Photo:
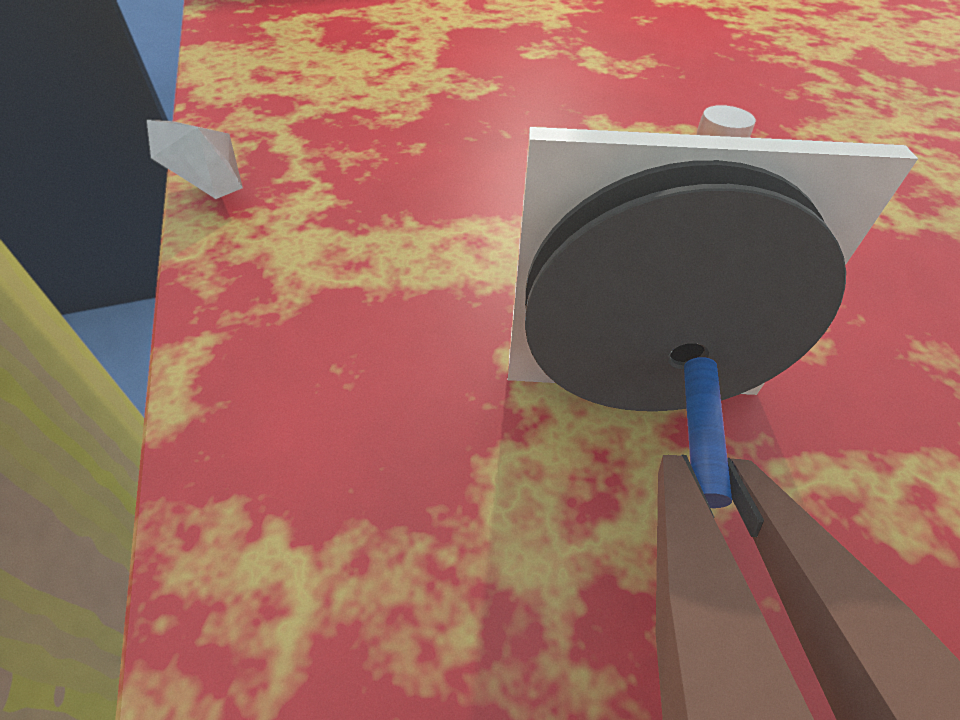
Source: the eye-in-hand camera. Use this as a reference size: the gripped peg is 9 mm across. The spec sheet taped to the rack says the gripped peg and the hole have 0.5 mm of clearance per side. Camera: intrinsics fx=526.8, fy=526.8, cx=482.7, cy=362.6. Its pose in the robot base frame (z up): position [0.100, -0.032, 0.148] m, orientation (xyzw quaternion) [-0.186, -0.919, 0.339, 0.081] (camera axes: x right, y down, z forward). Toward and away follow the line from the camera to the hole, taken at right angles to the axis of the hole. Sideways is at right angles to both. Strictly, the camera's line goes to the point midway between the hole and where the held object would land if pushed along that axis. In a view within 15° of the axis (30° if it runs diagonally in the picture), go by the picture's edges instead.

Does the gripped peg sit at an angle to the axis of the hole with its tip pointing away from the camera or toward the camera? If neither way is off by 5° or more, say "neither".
neither
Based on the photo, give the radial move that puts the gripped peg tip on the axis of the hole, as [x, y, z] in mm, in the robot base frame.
[2.3, -1.2, -0.4]
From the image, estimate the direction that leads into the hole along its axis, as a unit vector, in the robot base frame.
[-0.45, -0.89, 0.00]
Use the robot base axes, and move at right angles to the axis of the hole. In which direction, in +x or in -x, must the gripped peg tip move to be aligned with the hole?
+x
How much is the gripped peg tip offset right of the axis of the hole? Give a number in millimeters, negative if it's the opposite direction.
2.5
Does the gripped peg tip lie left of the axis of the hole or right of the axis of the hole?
Right
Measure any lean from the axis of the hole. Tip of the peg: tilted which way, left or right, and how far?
8° to the right
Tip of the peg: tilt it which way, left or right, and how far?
8° to the left
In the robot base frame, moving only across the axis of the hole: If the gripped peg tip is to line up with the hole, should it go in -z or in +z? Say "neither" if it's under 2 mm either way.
neither
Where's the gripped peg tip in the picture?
(700, 366)
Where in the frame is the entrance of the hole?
(688, 356)
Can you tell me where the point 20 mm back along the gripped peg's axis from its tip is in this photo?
(705, 426)
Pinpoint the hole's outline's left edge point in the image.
(671, 360)
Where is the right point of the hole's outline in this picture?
(705, 352)
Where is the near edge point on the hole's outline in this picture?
(685, 346)
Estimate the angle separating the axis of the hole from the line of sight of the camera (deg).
50
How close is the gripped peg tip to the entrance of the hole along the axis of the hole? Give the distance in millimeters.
4.1 mm
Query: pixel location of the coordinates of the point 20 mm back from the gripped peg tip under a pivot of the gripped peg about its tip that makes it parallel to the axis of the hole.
(716, 423)
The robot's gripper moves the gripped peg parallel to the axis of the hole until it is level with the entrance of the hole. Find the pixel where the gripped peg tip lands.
(697, 356)
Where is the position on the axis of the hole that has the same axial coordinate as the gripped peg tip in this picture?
(690, 367)
